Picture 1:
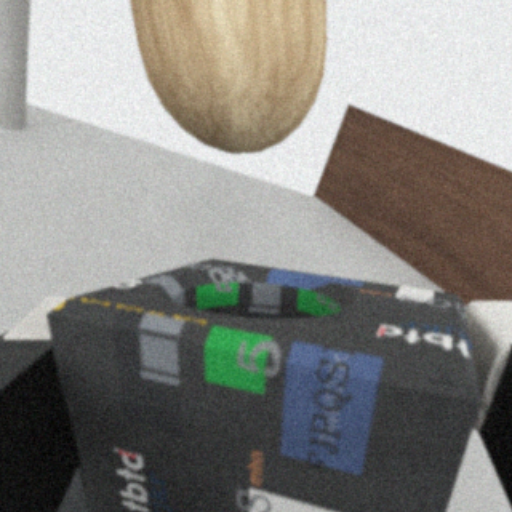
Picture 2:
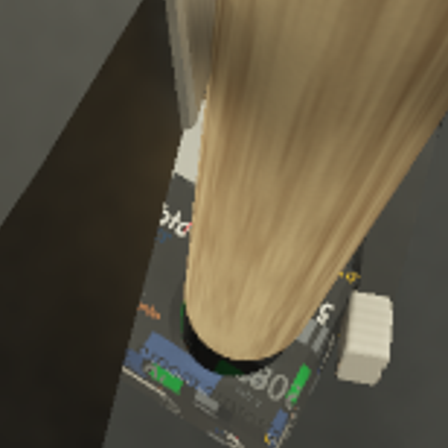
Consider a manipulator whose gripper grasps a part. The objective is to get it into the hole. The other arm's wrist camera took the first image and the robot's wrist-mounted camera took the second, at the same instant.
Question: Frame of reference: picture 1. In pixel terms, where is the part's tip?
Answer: (245, 152)
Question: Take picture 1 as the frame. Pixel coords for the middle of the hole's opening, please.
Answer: (259, 288)
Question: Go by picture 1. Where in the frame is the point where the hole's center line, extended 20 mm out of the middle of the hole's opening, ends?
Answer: (264, 136)
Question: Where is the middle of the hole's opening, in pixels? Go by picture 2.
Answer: (238, 311)
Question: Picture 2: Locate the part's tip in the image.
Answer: (245, 306)
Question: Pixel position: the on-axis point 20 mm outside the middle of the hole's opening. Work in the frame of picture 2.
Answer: (234, 282)
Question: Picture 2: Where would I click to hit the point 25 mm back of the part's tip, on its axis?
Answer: (259, 266)
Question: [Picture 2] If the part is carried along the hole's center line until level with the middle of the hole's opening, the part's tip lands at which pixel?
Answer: (247, 330)
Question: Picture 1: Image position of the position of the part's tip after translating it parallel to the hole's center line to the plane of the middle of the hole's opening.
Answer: (243, 282)
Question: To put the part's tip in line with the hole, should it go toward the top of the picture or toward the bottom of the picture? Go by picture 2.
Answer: up
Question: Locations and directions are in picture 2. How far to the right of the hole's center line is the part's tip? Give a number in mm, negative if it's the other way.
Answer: 2.3
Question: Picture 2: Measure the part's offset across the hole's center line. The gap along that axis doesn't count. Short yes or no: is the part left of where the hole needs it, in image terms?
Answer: No
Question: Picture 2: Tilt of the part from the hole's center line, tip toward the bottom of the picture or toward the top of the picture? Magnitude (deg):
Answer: up, 1 deg
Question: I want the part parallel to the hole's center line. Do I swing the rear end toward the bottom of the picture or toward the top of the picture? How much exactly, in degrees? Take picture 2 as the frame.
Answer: up, 1 deg
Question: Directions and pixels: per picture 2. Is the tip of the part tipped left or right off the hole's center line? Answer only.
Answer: left
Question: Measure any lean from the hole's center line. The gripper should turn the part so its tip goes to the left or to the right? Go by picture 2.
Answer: So the tip goes to the right.
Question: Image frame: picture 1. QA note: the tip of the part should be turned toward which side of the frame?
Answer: Left
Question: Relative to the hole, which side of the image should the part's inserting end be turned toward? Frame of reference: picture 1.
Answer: Left
